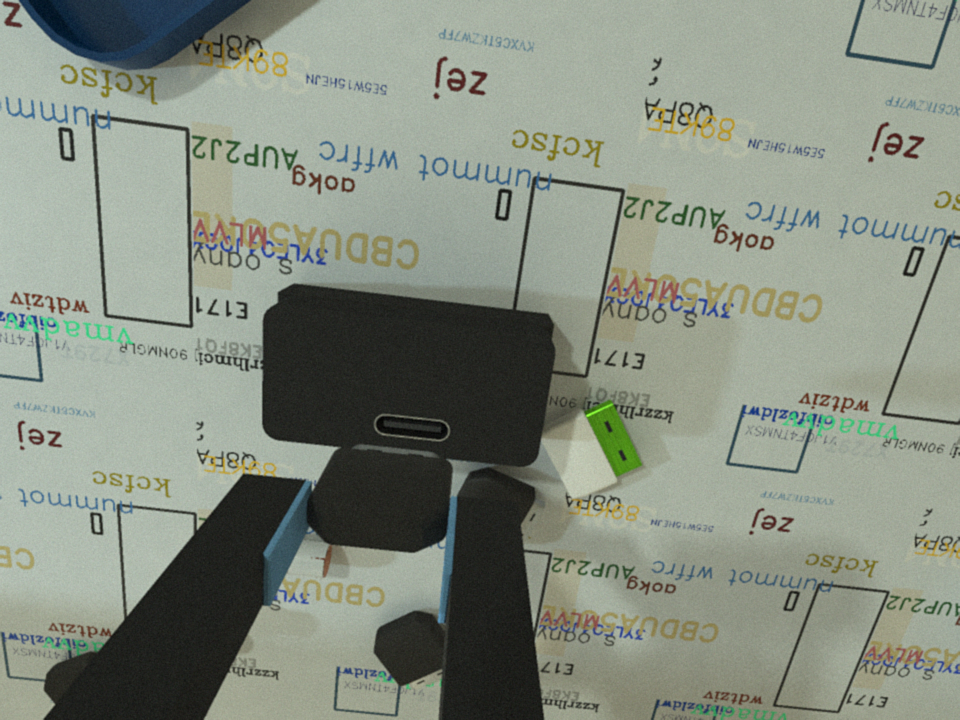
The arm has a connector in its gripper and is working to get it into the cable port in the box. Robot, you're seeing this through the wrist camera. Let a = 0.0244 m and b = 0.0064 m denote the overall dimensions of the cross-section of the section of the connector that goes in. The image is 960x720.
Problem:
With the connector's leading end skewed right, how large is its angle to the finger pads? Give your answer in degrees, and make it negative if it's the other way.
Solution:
0
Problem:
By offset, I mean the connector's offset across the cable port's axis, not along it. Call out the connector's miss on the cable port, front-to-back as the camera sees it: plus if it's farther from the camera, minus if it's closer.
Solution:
-9 mm
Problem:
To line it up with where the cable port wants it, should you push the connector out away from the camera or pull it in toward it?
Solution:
Push out
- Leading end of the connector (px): x=395, y=458
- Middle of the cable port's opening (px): x=412, y=427
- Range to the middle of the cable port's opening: 19.4 cm
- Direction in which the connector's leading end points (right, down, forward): [0.00, -0.29, 0.96]
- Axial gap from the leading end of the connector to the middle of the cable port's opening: 40 mm
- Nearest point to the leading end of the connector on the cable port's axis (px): x=395, y=489
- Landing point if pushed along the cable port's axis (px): x=412, y=402
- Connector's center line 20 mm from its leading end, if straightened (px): x=383, y=498
